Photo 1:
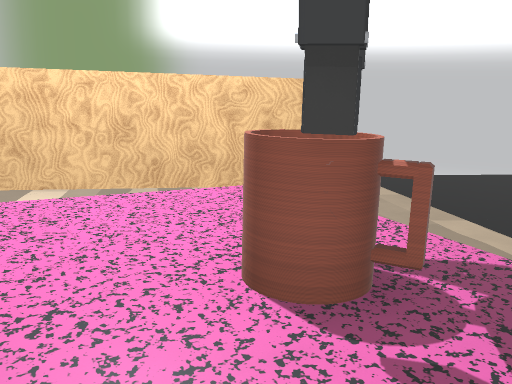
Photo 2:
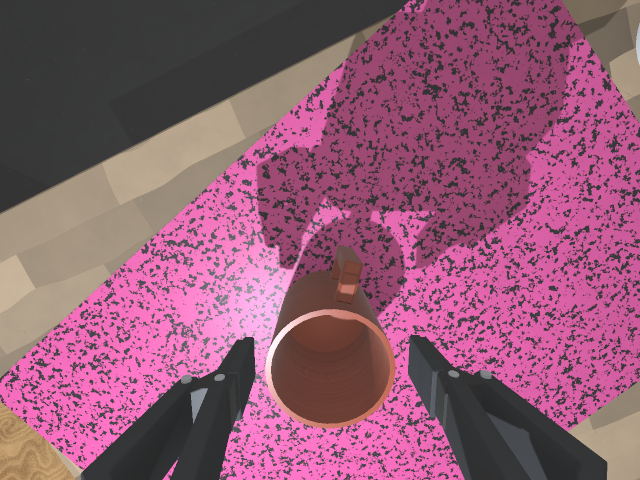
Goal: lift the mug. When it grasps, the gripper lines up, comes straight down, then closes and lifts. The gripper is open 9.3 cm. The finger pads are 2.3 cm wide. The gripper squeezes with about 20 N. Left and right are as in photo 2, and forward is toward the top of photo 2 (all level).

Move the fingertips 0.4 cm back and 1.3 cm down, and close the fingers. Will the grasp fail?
No.

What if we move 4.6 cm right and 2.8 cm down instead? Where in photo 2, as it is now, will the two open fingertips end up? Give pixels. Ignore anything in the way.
[329, 333] and [460, 332]

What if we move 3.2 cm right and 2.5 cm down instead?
[308, 336] and [442, 334]

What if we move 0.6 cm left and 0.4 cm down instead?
[246, 353] and [396, 351]

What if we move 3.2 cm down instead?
[263, 332] and [393, 330]
